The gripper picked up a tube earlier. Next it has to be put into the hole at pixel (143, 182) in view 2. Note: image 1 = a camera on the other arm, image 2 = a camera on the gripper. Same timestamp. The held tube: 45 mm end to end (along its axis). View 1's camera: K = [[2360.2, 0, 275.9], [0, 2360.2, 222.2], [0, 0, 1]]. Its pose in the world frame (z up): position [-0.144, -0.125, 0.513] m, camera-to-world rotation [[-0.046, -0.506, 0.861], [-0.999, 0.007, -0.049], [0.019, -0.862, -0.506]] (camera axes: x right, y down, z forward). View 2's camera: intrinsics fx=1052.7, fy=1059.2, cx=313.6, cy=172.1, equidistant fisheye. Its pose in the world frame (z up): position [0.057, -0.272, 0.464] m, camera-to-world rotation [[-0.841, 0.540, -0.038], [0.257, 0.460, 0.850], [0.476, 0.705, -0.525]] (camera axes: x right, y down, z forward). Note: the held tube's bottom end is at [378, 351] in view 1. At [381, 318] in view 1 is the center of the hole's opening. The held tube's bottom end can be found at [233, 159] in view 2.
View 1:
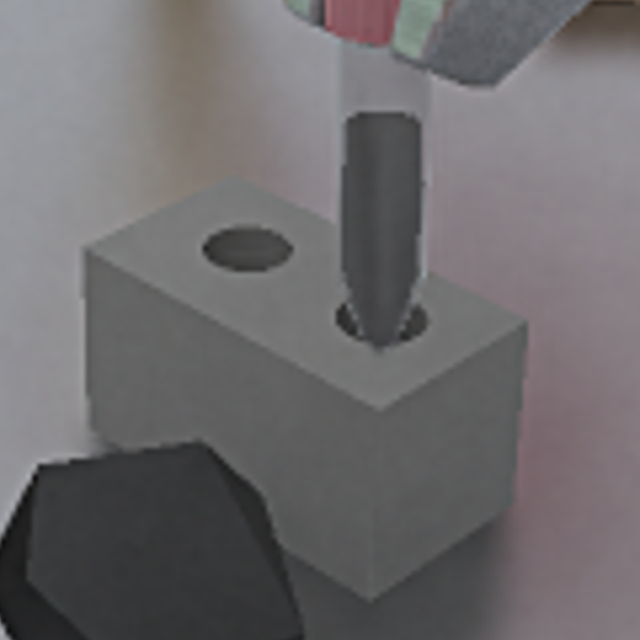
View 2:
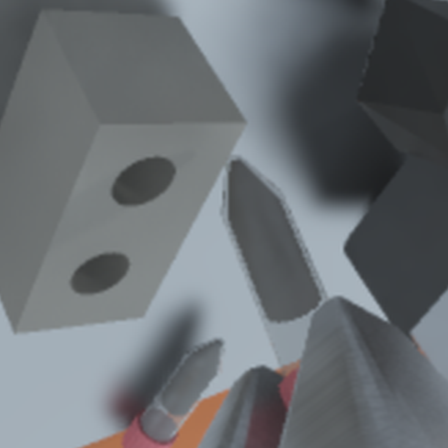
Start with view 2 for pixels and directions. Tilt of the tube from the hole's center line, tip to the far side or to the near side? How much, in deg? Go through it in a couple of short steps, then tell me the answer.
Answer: If it were straight, the tube would be seen about 55° from end-on
It's seen about 57° from end-on
Its rear end leans 57 - 55 = 2° to the far side, so its tip points to the near side
Answer: near side, 2 deg
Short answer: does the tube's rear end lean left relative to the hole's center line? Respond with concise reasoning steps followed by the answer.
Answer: Tip at [233, 159]
20 mm back along its center line: [280, 274]
If it were straight, that would be at [298, 263]
The difference has a component of 20.8 px left
At about 7.43 px/mm, that's 20.8 / 7.43 = 2.8 mm
Its rear end leans asin(2.8 / 20) = 8° that way, so its tip points right
Answer: yes
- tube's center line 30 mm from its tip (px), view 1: [383, 77]
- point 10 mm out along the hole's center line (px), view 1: [385, 240]
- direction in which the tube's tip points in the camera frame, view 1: [0.00, 0.92, 0.38]
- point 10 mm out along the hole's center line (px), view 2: [171, 232]
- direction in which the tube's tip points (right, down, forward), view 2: [-0.36, -0.78, 0.51]
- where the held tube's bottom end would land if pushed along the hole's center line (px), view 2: [221, 139]
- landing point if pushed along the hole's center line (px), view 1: [377, 385]
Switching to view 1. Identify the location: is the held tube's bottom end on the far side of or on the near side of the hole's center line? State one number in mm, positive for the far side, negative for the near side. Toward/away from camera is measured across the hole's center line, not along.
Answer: -13.0
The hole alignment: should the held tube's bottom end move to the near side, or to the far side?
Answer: far side
